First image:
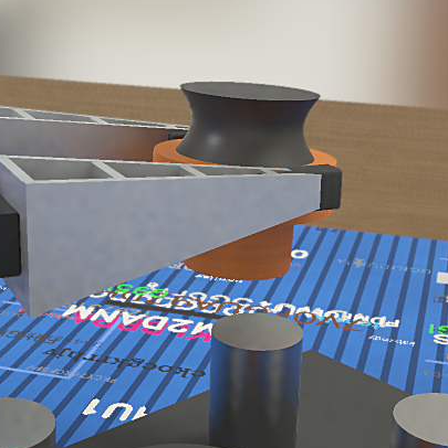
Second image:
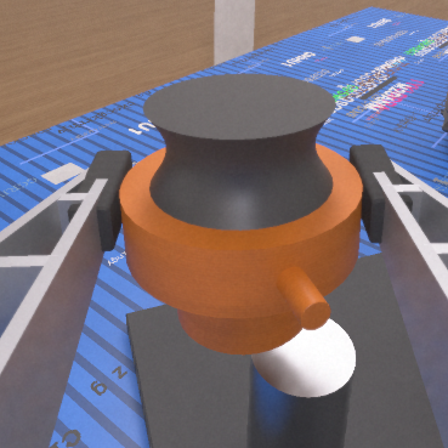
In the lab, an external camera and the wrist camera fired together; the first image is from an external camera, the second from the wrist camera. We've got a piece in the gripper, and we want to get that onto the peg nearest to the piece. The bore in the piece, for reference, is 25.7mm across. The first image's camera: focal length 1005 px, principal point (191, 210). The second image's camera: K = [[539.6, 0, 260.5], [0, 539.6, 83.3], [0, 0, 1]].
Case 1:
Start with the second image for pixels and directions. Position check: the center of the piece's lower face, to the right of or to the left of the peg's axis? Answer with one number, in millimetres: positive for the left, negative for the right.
+14.1
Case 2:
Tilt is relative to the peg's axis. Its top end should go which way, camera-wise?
Toward the camera.
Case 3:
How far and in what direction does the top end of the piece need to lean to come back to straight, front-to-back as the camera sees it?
3° toward the camera
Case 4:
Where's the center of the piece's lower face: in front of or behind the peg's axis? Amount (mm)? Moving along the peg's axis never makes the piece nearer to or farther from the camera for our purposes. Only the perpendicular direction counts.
1.8 mm in front
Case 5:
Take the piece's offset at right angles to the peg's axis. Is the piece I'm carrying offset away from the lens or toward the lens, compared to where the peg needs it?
It's offset toward the lens.
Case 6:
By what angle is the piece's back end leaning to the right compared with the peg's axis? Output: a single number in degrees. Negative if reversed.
-3
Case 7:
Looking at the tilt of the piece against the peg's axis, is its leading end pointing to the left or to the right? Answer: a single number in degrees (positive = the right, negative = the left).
+3
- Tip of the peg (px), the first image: (257, 330)
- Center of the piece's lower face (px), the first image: (236, 264)
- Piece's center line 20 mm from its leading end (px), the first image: (241, 194)
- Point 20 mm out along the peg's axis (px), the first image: (260, 261)
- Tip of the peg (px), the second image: (302, 349)
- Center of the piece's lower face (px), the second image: (244, 303)
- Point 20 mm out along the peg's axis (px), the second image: (308, 282)
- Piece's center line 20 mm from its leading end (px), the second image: (242, 226)
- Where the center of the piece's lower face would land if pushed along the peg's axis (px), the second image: (242, 350)
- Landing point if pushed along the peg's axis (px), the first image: (234, 311)
